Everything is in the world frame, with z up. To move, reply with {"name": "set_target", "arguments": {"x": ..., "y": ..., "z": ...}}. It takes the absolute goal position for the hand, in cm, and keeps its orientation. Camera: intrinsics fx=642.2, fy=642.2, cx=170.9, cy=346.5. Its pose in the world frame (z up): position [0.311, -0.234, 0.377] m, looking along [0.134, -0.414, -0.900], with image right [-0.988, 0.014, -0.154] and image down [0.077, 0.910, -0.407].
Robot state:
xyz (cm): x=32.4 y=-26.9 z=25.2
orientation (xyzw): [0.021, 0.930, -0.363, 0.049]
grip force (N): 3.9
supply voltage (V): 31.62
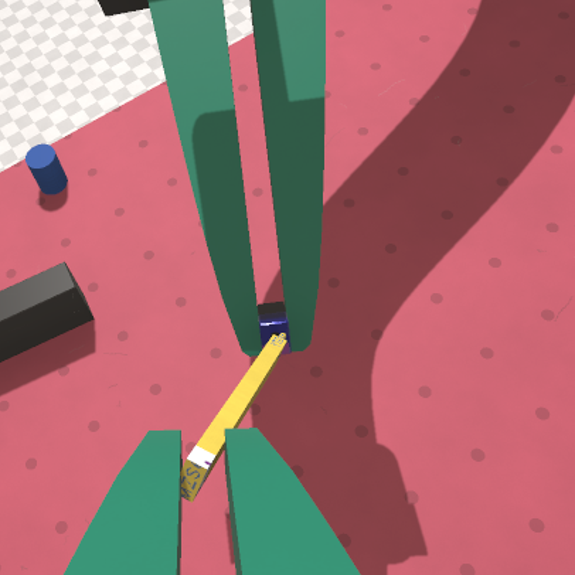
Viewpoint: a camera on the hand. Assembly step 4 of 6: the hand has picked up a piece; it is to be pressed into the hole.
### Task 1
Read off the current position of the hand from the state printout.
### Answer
x=32.4 y=-26.9 z=25.2
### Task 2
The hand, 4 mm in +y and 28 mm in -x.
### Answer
{"name": "set_target", "arguments": {"x": 29.6, "y": -26.5, "z": 25.2}}
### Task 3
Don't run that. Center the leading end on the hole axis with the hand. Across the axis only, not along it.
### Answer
{"name": "set_target", "arguments": {"x": 32.6, "y": -26.8, "z": 25.1}}
